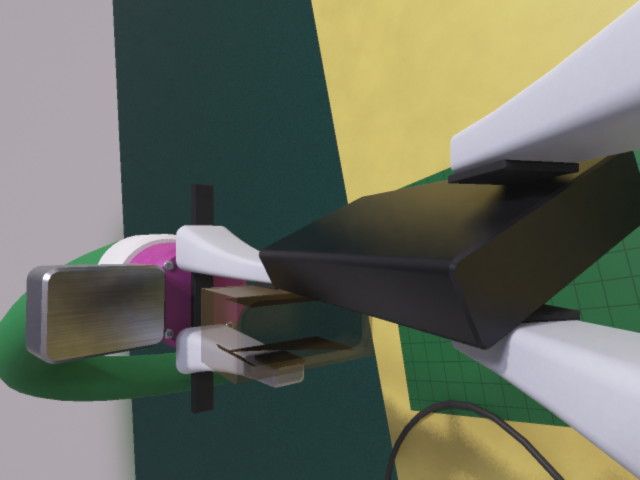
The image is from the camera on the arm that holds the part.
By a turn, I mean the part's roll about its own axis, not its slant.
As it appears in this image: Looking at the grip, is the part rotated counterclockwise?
Yes

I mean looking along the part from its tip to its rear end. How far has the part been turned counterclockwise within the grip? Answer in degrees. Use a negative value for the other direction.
-26

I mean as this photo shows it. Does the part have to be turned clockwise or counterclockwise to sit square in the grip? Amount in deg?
Clockwise, 26 degrees
